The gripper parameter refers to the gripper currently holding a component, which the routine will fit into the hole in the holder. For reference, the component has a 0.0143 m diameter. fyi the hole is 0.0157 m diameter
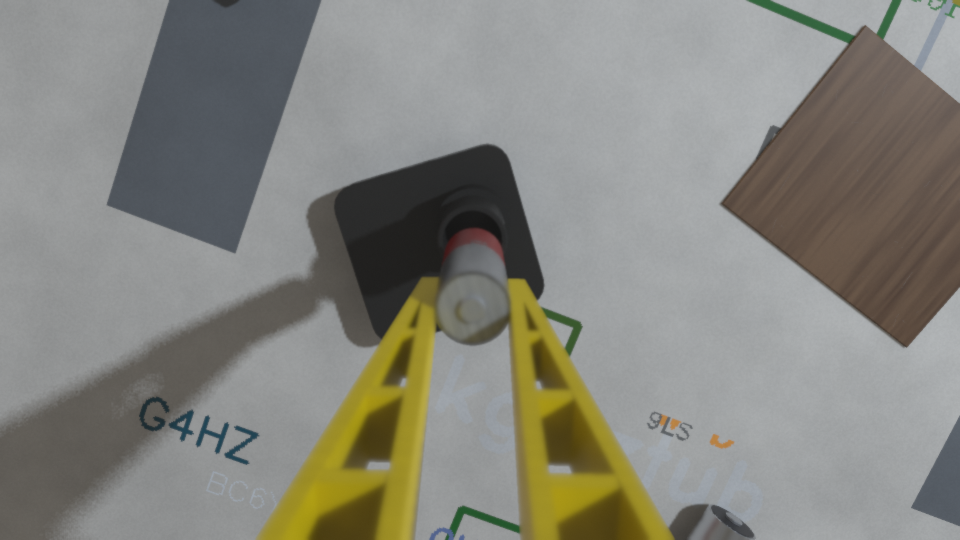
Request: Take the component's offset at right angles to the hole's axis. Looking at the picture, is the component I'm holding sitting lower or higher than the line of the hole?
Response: lower

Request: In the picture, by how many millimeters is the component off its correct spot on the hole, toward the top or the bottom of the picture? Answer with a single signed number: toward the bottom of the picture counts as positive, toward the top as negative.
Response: +1.8 mm

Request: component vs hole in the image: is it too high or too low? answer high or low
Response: low
